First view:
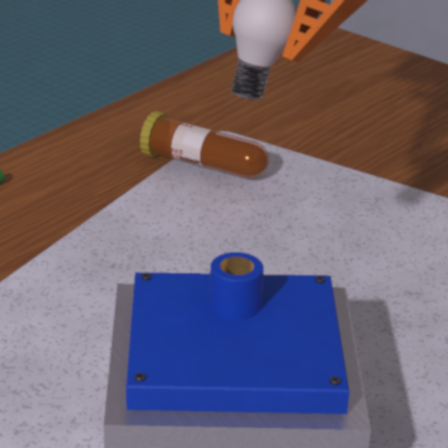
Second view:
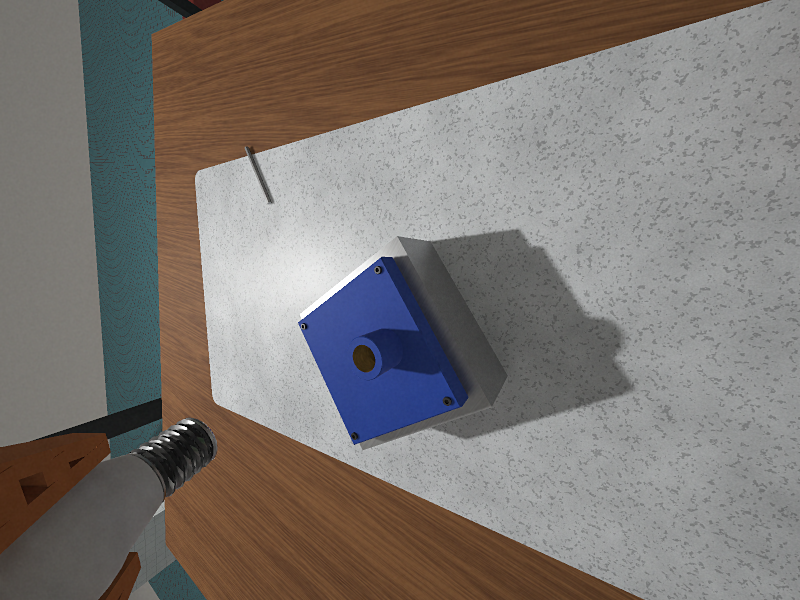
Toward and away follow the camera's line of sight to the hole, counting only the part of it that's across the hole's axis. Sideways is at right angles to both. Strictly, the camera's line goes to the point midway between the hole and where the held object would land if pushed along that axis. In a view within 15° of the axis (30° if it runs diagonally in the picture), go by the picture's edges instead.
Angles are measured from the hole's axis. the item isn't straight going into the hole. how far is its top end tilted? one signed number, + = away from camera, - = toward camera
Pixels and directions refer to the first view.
+9.5°

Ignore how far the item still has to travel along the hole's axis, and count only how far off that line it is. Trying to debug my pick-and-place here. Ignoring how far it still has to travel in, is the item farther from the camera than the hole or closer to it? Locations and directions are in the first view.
Farther

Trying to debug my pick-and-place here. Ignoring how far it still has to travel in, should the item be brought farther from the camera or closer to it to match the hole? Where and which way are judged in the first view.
Closer

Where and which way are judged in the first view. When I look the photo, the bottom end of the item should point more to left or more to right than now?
right

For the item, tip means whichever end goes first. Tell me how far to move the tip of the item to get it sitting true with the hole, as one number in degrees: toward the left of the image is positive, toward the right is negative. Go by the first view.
-11.9°

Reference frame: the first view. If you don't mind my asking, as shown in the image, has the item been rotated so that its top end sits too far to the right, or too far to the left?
Its top end sits 11.9° too far to the right.
